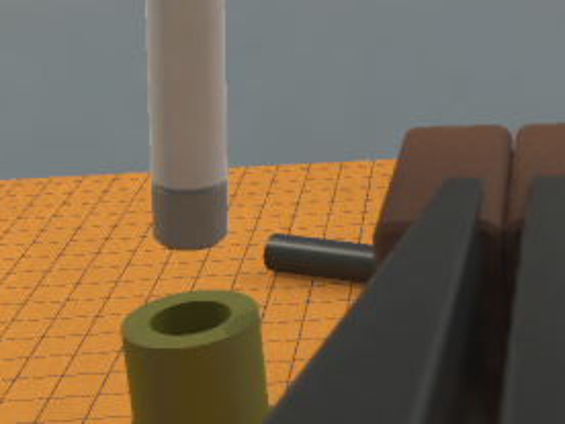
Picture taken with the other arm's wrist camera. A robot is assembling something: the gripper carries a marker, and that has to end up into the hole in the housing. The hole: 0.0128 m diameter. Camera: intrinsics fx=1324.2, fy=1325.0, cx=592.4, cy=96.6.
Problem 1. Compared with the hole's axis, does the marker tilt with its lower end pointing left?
Yes
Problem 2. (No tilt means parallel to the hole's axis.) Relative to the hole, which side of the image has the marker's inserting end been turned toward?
Left
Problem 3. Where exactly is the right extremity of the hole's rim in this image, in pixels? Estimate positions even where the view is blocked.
(231, 311)
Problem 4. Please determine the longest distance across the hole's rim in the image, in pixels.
83 px
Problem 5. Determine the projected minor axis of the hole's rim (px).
33 px
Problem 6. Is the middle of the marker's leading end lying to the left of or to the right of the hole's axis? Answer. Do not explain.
Right
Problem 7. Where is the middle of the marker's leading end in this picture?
(190, 239)
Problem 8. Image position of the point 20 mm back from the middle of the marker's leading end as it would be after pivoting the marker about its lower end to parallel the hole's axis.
(176, 119)
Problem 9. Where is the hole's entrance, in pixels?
(190, 317)
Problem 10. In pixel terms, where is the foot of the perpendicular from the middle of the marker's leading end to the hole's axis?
(181, 239)
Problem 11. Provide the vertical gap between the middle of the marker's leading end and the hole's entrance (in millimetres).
13.6 mm
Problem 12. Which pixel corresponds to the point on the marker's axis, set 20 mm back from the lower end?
(188, 120)
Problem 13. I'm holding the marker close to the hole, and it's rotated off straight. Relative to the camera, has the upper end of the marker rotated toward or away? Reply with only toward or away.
toward
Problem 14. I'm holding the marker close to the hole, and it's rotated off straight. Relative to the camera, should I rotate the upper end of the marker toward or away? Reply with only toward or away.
away
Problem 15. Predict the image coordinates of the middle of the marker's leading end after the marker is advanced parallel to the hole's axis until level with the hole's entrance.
(199, 316)
